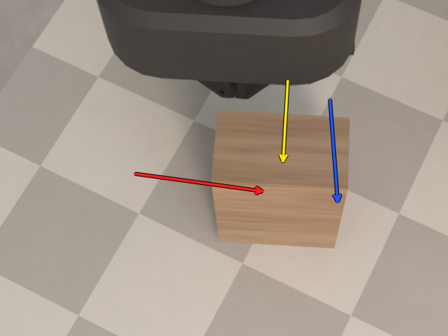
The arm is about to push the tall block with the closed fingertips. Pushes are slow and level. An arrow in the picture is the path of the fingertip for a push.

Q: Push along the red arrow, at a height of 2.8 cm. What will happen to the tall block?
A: It slides along with almost no turn.
